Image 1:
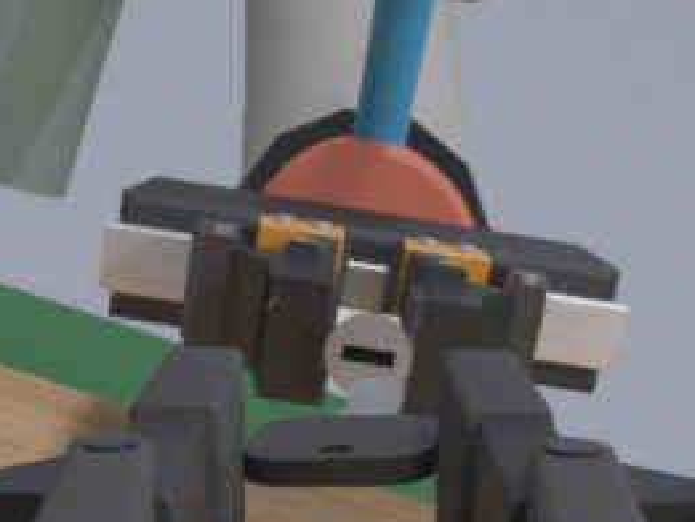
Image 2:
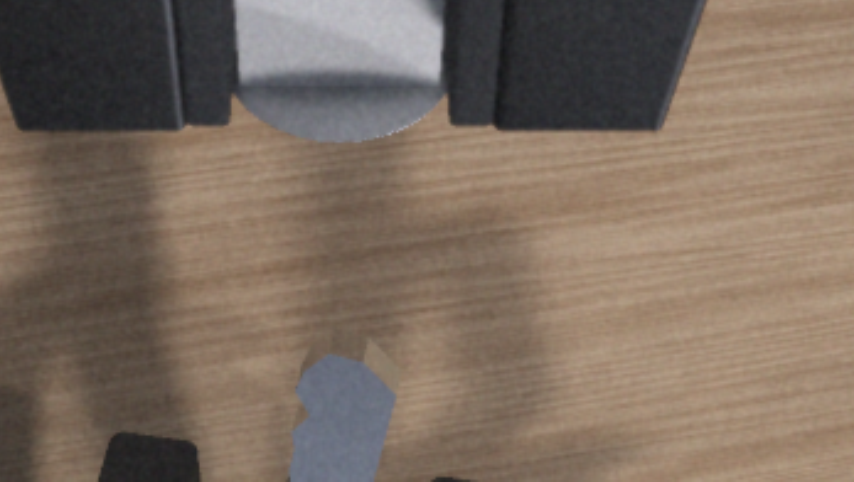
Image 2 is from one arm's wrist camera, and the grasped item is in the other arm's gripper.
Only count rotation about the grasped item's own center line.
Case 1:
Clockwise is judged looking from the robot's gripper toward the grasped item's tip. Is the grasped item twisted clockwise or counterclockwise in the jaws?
counterclockwise
